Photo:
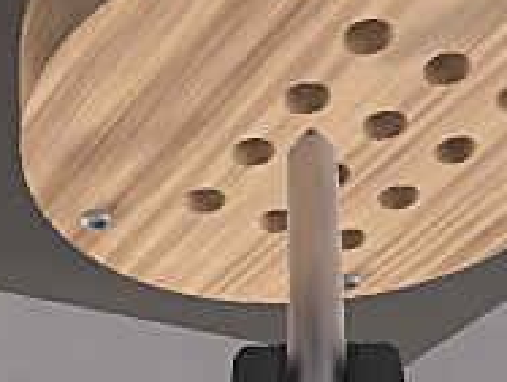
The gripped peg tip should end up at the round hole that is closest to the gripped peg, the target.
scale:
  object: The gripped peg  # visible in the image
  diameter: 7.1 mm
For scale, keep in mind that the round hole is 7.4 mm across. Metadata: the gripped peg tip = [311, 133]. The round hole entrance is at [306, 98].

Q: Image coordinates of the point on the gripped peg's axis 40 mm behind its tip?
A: [317, 371]
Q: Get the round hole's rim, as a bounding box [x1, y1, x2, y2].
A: [281, 82, 331, 114]
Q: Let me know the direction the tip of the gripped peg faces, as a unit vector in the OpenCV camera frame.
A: [-0.02, -0.80, 0.59]
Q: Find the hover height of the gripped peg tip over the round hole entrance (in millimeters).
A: 6 mm
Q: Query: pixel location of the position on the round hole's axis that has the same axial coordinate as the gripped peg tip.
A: [312, 133]
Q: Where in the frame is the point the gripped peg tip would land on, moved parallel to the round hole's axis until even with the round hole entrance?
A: [306, 98]
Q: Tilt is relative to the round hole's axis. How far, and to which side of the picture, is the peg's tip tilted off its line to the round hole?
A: 5° to the right
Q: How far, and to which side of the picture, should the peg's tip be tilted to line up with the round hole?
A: 5° to the left
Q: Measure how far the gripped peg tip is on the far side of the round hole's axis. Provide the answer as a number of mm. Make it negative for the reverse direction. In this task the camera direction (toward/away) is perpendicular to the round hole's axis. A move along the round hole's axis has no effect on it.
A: 0
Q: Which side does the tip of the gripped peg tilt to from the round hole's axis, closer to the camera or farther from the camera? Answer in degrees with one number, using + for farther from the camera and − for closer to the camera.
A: 7
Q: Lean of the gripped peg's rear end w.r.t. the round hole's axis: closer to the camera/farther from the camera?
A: Closer
